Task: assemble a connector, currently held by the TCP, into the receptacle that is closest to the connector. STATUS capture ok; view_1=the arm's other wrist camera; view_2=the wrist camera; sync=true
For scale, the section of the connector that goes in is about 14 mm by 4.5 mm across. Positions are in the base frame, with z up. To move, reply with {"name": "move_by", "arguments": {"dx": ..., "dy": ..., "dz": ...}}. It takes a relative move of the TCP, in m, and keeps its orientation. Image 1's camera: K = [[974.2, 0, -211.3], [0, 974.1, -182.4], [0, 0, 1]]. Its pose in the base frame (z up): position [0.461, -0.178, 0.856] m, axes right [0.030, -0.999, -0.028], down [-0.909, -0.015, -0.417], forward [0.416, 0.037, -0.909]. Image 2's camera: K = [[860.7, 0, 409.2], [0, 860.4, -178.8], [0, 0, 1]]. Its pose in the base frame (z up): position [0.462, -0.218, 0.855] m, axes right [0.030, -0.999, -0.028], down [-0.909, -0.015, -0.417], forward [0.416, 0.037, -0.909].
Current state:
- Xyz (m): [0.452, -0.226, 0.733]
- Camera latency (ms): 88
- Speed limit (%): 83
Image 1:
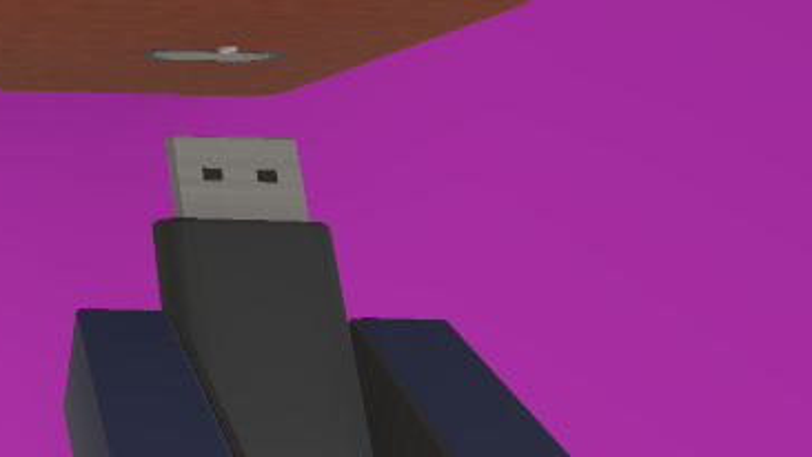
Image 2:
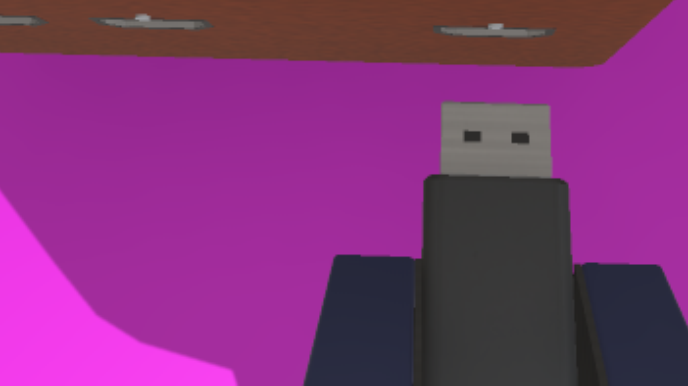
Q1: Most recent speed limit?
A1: 83%
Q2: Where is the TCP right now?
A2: [0.452, -0.226, 0.733]
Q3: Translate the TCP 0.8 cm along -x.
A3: {"name": "move_by", "arguments": {"dx": -0.008, "dy": 0.000, "dz": 0.000}}
